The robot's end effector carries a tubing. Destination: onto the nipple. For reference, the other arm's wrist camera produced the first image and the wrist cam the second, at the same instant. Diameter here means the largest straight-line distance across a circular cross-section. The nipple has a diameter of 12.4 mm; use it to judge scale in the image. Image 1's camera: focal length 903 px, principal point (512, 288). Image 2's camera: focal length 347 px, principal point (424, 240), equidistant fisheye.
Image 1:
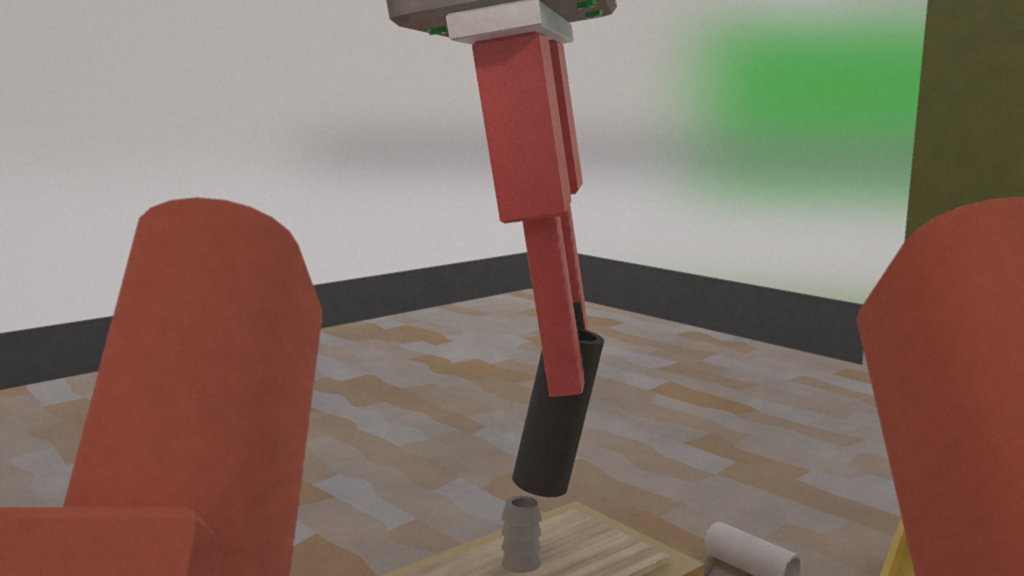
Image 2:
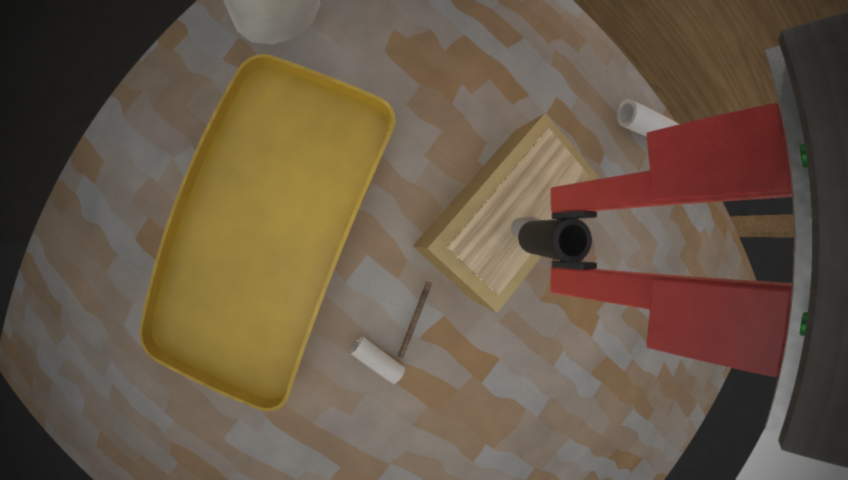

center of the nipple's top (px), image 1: (521, 502)
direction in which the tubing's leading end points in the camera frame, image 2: [-0.02, -0.03, 1.00]
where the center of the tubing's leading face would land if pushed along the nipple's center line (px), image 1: (539, 496)
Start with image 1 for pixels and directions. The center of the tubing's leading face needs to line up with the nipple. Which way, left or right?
left
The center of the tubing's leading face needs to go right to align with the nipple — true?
no
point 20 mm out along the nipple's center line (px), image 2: (558, 226)
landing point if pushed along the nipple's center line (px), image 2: (529, 237)
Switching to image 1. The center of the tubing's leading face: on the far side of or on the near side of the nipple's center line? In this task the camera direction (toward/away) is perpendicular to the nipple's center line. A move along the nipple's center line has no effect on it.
far side
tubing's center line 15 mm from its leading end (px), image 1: (550, 439)
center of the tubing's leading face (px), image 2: (533, 237)
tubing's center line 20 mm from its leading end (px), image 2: (547, 238)
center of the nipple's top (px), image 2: (537, 227)
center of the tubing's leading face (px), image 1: (539, 484)
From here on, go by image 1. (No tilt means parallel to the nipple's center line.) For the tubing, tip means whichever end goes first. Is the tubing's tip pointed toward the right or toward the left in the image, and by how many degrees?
Toward the left, 12°
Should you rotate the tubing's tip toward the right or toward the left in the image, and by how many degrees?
Toward the right, 12°
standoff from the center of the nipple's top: 4 mm
